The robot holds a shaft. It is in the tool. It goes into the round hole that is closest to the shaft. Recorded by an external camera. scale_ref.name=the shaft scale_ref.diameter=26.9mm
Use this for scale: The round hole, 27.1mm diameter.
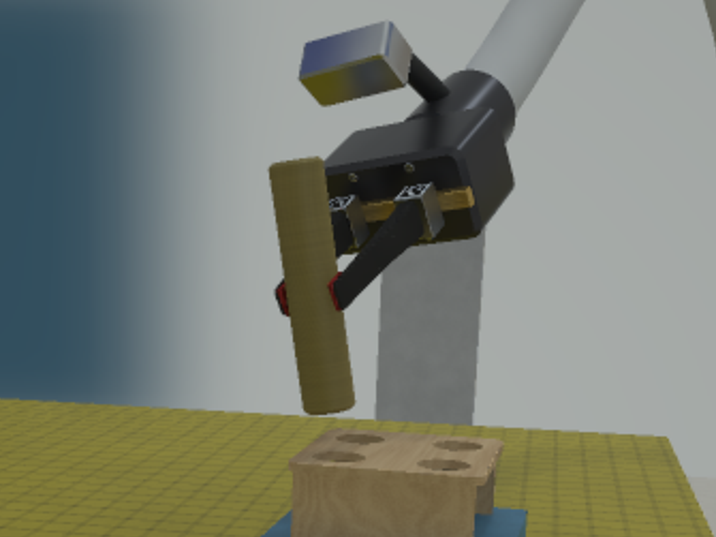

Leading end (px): (329, 410)
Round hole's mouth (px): (339, 456)
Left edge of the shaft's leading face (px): (307, 413)
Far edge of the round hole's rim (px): (339, 451)
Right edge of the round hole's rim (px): (365, 457)
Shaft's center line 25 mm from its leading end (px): (323, 361)
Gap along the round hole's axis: 23 mm
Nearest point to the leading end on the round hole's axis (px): (340, 411)
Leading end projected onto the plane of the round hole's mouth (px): (328, 455)
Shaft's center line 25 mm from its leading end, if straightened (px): (331, 361)
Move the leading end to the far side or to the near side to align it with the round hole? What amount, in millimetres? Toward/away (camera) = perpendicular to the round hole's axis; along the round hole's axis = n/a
Can't tell exactly from this view: somewhere between 8 mm to the near side and 15 mm to the far side. A closer look or another angle would help.
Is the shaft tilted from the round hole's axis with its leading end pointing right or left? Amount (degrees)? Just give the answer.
Right, 10 degrees
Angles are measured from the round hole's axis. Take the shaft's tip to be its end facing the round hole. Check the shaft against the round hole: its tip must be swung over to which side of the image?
Left
